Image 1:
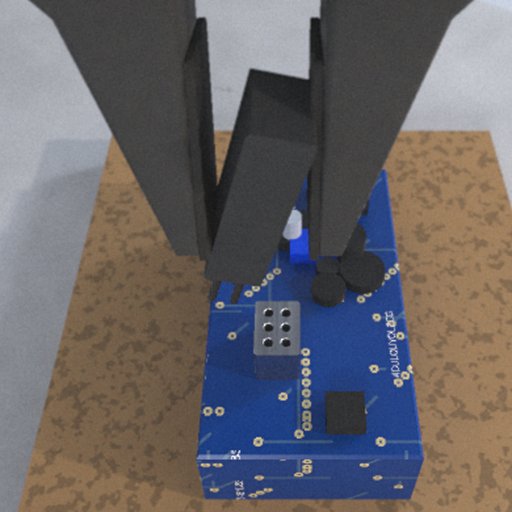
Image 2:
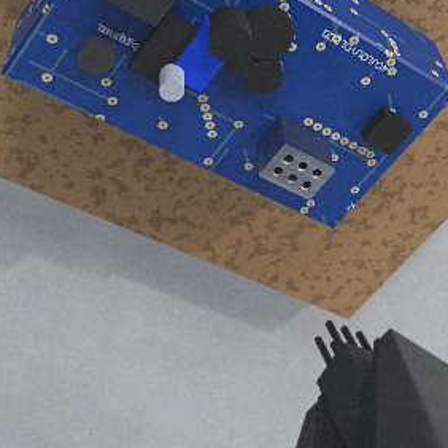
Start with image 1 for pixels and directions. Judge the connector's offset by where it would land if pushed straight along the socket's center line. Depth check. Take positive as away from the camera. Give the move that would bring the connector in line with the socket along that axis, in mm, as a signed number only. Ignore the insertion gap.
+7.3

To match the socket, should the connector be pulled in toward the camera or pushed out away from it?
Pushed out

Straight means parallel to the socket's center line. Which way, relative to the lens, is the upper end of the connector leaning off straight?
Toward the lens

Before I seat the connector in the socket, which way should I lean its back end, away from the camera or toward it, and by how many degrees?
Away from the camera, by 5.5 degrees.

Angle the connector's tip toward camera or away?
toward

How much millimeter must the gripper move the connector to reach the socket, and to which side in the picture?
6.4 mm to the right

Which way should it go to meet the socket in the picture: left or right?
Right

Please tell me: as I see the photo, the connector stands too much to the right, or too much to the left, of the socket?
Too much to the left

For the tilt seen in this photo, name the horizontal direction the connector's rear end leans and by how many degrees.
Right, 13.6°
